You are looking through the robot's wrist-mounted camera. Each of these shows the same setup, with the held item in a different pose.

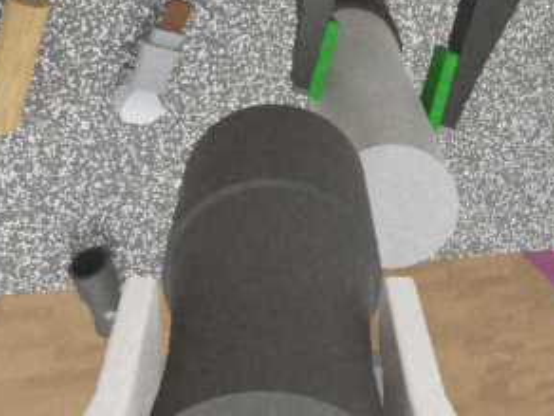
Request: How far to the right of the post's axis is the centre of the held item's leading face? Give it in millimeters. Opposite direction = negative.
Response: -16.7
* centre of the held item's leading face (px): [274, 188]

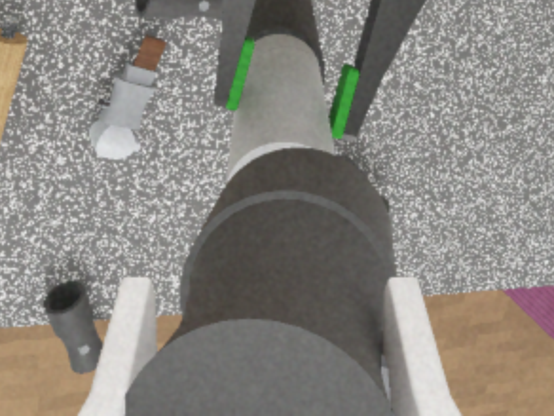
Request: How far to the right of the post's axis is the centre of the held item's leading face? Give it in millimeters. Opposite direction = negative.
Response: 2.4
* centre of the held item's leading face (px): [300, 237]

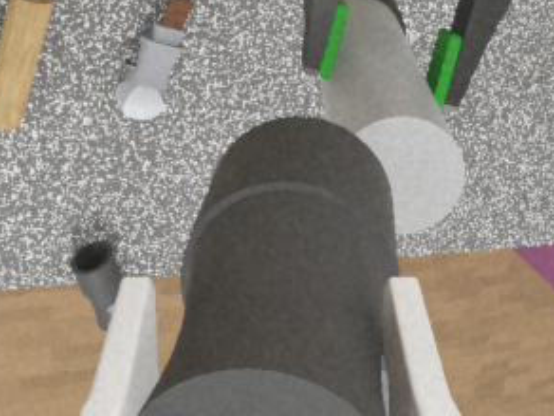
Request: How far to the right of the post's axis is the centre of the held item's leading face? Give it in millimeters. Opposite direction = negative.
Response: -15.7
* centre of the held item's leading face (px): [300, 202]

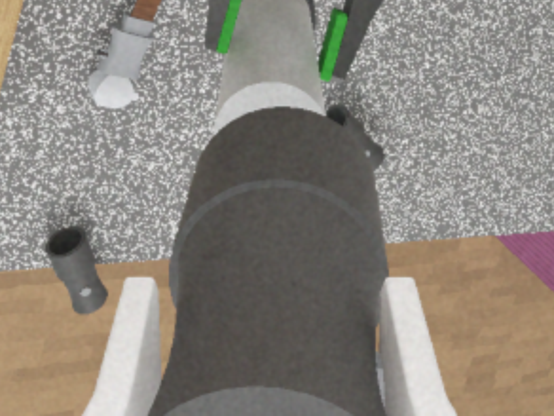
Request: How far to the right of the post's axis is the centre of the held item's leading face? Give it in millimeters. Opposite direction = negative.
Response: 2.0
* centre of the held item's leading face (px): [284, 191]

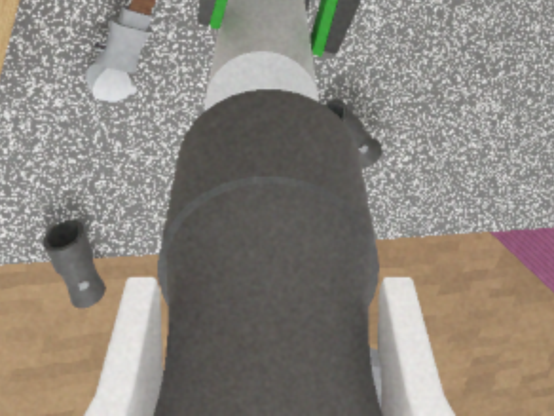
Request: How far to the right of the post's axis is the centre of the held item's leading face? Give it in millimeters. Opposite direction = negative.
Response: 1.2
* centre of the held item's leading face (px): [268, 170]

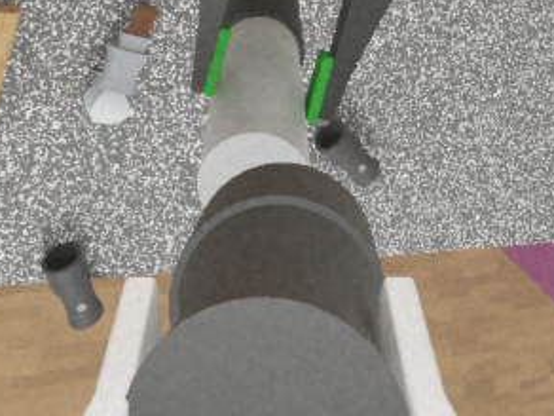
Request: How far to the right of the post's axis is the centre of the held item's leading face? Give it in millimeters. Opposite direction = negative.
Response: 4.7
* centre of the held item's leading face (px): [283, 254]

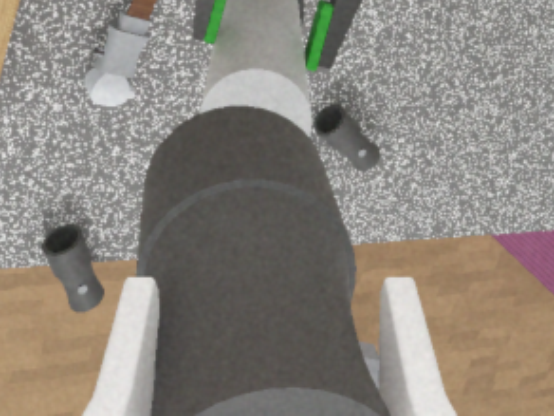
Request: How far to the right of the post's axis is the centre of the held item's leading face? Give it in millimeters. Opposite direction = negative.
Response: -2.5
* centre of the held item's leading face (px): [235, 190]

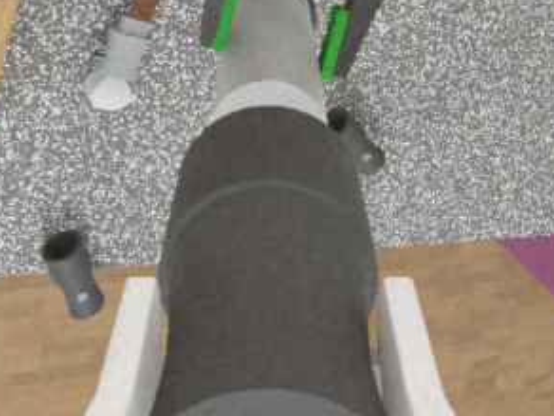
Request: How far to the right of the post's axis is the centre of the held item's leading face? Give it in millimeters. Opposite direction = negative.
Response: 0.0
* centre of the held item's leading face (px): [268, 189]
